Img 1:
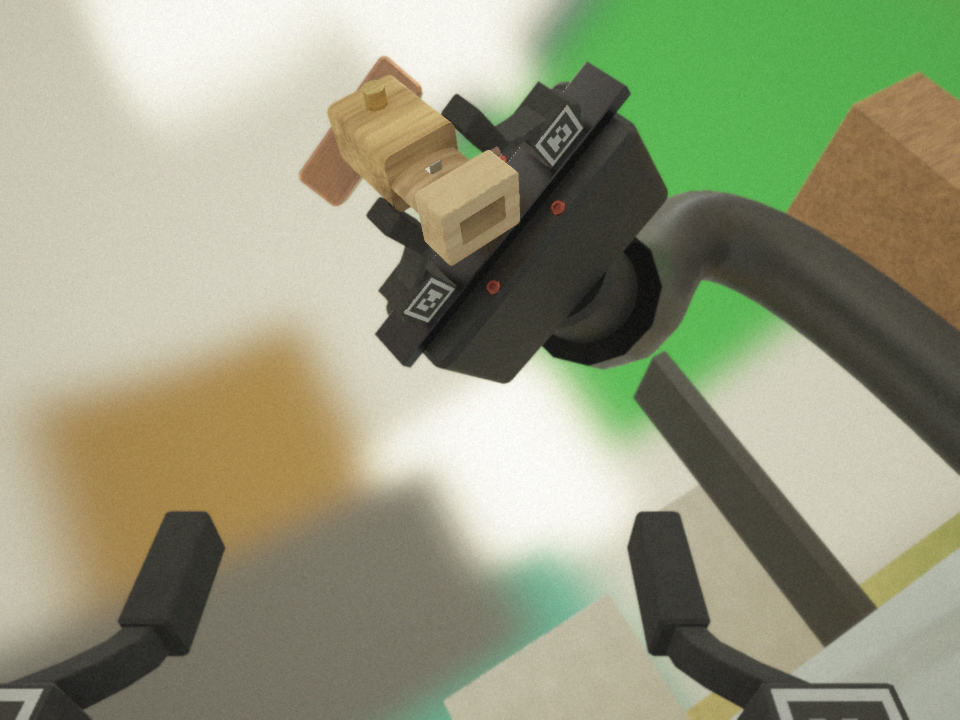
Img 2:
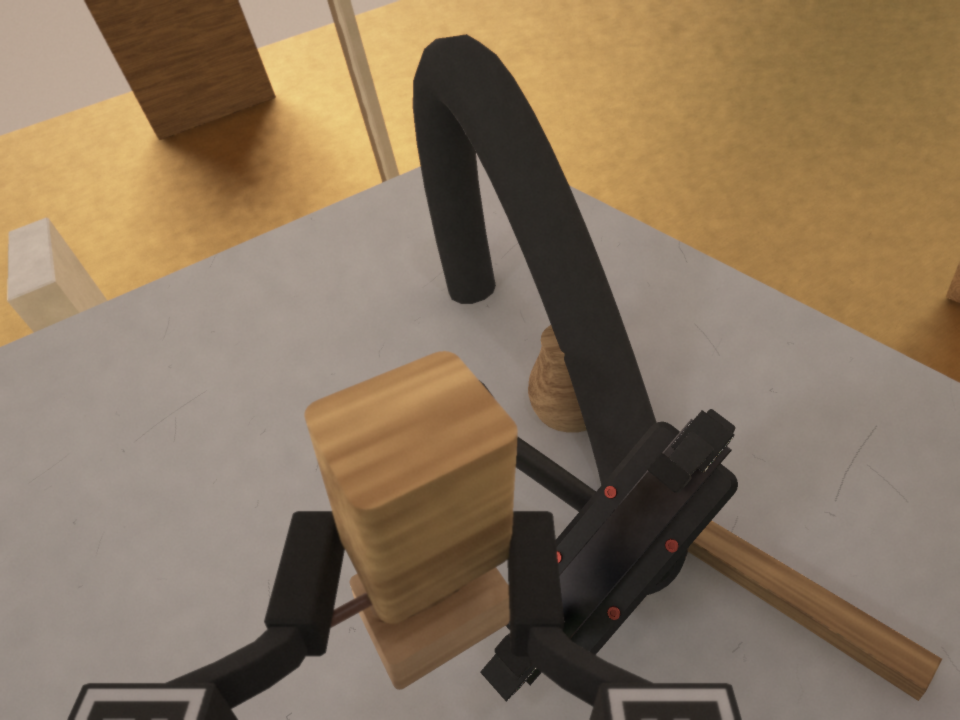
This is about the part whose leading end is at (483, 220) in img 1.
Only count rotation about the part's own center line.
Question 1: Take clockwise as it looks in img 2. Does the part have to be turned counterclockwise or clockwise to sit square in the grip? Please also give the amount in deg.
clockwise, 31.3°
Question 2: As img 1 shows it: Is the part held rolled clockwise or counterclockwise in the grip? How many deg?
clockwise, 31.3°
